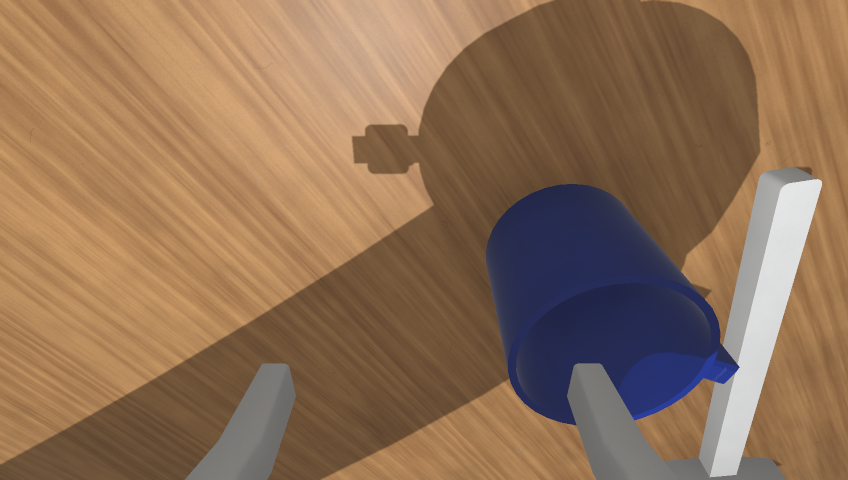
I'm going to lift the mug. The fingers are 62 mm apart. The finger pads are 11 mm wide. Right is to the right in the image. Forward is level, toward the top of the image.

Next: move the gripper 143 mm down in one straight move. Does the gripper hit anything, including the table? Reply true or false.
false

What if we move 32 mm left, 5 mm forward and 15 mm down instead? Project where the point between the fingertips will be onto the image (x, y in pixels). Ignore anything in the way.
(303, 318)
